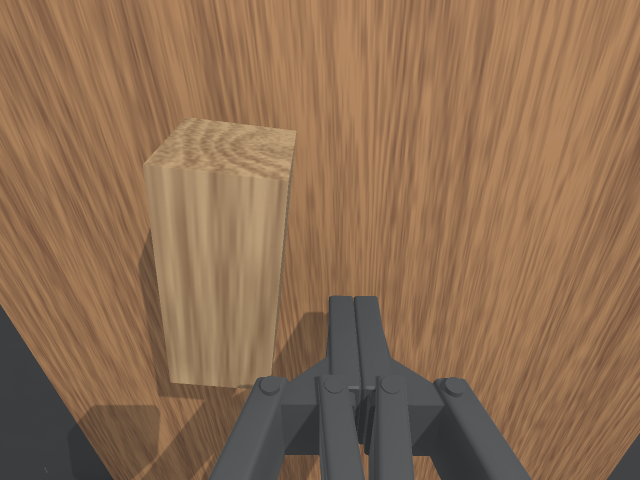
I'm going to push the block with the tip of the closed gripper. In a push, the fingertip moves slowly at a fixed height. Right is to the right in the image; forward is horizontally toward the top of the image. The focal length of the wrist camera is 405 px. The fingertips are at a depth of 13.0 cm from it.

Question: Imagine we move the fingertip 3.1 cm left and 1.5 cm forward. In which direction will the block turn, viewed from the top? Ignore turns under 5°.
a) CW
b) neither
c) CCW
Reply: a
